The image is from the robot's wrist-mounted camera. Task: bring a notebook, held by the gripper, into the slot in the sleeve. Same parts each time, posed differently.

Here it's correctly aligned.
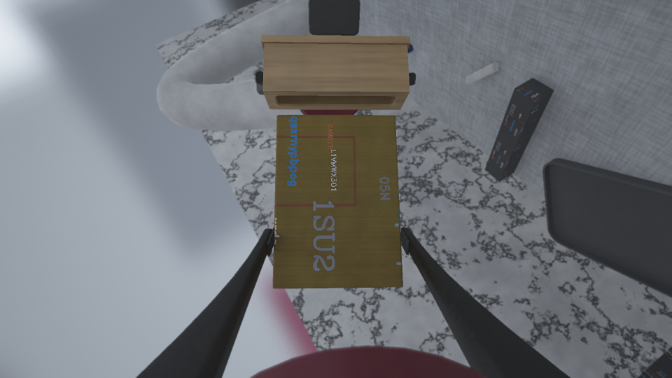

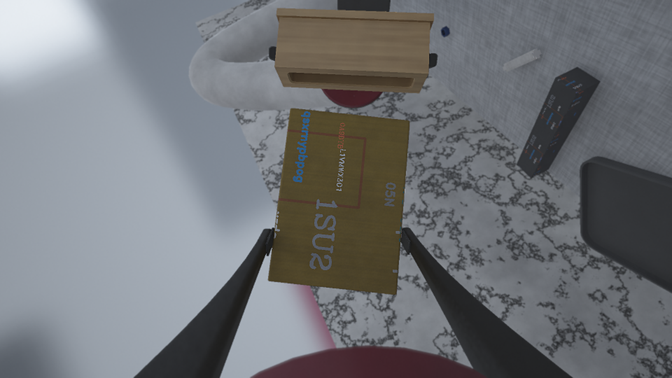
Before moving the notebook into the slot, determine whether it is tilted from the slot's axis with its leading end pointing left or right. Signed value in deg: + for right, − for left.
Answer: +2

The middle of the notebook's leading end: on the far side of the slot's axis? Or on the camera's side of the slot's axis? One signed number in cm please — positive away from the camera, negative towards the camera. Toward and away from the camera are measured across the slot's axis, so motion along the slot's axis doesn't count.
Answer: +0.7

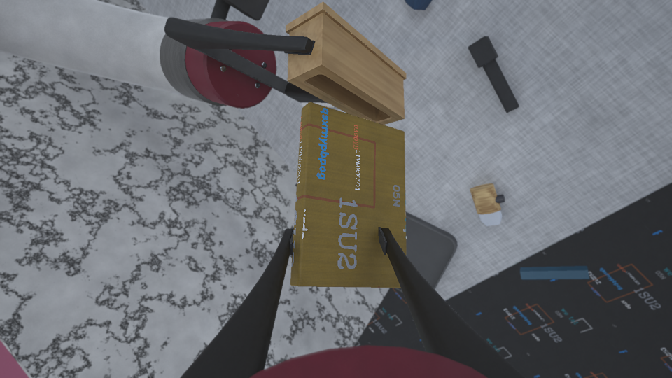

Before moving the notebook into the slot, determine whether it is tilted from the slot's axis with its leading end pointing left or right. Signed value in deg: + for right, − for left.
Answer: +1

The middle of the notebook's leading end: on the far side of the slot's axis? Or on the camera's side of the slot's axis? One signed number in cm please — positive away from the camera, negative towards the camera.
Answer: +0.3

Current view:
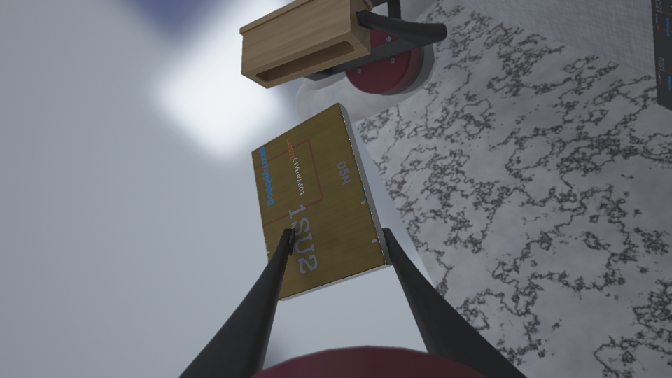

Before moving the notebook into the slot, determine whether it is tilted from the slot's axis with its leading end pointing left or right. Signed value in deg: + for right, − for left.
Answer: -11

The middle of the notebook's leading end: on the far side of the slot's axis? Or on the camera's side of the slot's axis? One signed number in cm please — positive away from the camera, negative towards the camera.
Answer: +1.0
